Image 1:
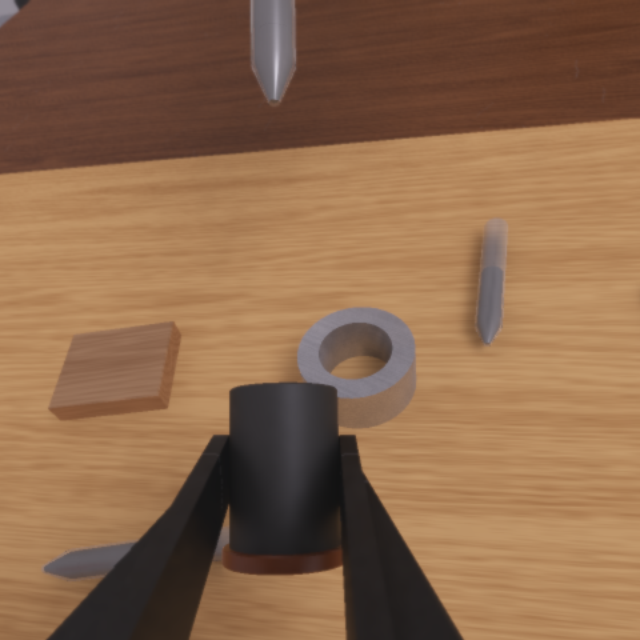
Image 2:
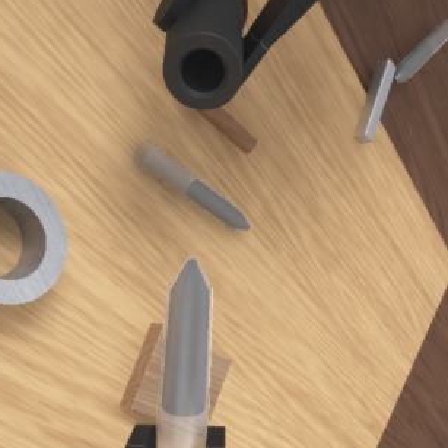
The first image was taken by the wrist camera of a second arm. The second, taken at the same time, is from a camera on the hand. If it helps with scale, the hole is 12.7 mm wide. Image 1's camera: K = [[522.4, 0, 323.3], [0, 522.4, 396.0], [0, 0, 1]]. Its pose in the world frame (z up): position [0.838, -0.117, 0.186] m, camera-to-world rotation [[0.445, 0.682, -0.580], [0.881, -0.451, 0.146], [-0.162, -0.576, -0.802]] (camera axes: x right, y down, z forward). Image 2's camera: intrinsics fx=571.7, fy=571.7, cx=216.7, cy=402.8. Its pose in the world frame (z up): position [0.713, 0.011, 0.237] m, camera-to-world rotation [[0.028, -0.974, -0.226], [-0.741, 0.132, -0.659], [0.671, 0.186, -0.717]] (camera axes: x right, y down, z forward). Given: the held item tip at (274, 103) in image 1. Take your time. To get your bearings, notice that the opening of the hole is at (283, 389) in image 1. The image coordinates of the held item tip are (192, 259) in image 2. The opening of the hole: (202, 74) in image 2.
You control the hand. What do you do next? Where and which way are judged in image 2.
Shift the held item 2.4 mm toward the viewer. Then push it straight in.
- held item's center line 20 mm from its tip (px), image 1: (273, 24)
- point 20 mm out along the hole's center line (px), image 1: (282, 299)
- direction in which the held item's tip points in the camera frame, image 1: [0.02, 0.99, -0.11]
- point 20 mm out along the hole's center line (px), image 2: (199, 119)
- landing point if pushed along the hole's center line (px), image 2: (202, 82)
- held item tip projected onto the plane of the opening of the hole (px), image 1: (277, 390)
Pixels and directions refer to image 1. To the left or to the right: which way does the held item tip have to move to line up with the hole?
right
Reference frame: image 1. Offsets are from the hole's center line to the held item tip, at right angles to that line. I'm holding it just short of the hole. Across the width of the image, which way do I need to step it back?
To the right.
